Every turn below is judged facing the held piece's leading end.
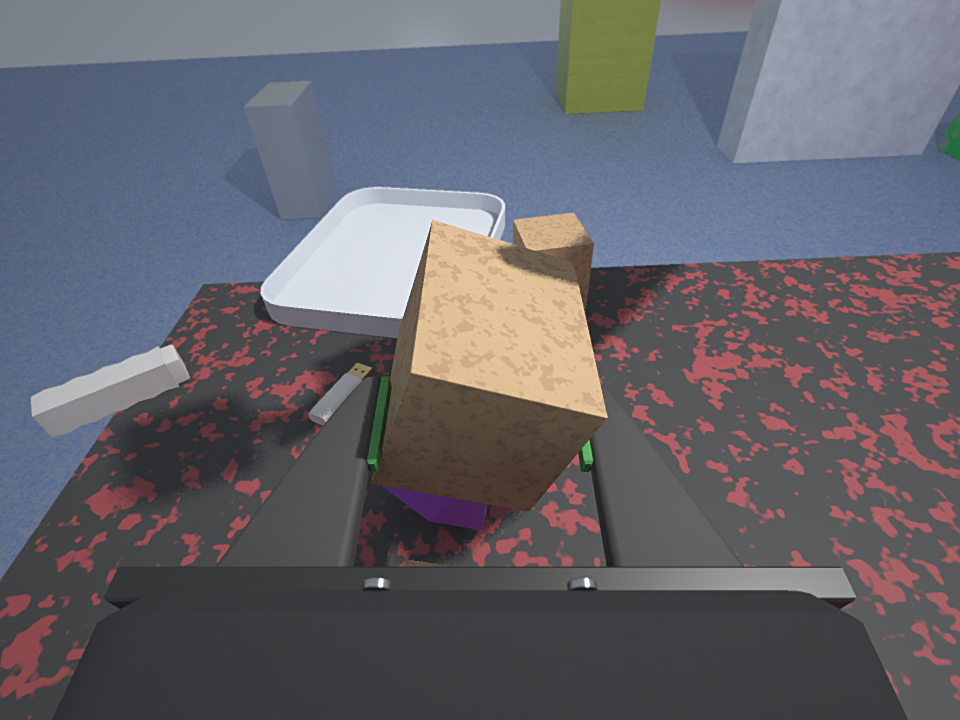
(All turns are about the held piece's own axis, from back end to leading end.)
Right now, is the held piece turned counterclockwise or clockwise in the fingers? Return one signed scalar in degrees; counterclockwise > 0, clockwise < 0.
19
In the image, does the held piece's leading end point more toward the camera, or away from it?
Away
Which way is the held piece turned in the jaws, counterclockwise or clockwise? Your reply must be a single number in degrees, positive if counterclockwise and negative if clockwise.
19
